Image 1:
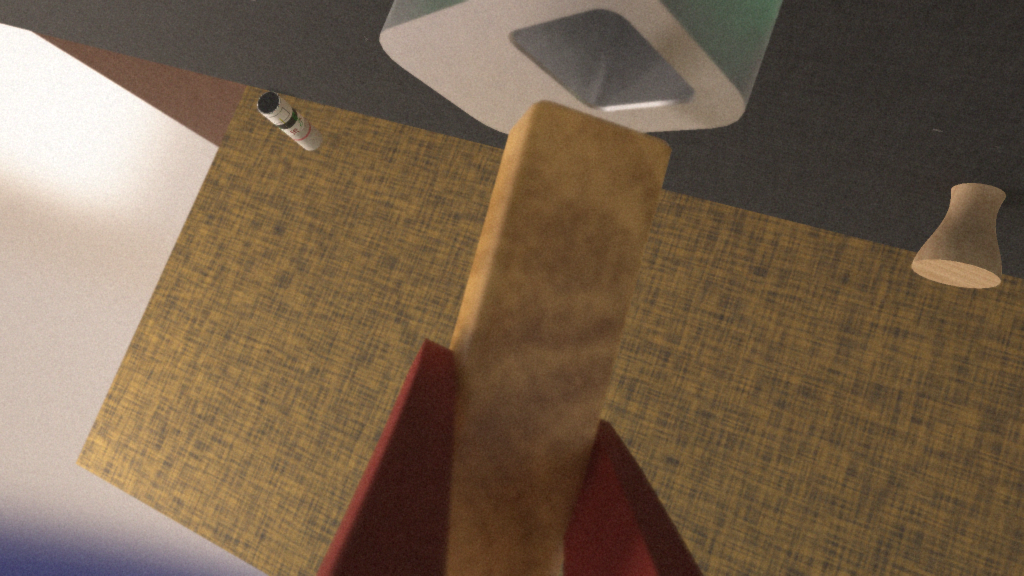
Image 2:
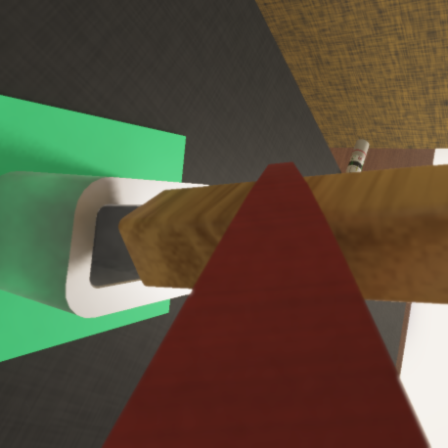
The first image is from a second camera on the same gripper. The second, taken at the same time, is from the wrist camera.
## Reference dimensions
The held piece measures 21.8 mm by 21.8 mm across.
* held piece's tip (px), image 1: (586, 136)
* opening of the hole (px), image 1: (600, 67)
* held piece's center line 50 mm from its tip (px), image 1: (502, 444)
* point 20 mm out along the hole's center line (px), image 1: (556, 184)
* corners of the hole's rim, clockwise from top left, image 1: (504, 35), (611, 7), (700, 99), (592, 110)
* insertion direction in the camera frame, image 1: [0.35, -0.93, 0.12]
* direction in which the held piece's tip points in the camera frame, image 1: [0.26, -0.96, 0.04]
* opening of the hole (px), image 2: (127, 243)
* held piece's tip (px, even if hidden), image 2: (155, 236)
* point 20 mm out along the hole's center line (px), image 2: (176, 252)
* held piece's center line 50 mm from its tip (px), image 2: (307, 233)
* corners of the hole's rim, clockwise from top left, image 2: (99, 205), (159, 206), (152, 276), (89, 288)
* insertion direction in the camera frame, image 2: [-0.87, -0.02, 0.49]
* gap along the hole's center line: 10 mm
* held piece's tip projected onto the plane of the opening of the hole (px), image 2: (132, 232)
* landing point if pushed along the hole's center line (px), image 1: (607, 80)
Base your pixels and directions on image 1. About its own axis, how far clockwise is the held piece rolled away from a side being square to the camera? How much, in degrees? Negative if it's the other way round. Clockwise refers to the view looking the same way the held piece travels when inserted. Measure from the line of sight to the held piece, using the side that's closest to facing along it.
14
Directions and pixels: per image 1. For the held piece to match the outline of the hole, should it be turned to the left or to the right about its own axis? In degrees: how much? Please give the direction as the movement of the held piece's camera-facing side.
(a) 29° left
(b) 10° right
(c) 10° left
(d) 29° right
d
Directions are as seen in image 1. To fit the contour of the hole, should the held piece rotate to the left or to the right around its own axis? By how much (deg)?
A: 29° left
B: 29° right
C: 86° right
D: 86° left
B
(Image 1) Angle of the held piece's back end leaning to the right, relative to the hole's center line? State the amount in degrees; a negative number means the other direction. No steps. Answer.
5
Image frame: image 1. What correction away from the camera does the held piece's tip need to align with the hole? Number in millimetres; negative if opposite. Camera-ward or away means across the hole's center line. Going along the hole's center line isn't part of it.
-3
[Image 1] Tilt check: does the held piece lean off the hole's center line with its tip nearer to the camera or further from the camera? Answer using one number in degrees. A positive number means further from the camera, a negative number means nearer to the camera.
-5
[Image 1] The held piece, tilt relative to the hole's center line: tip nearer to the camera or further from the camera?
nearer
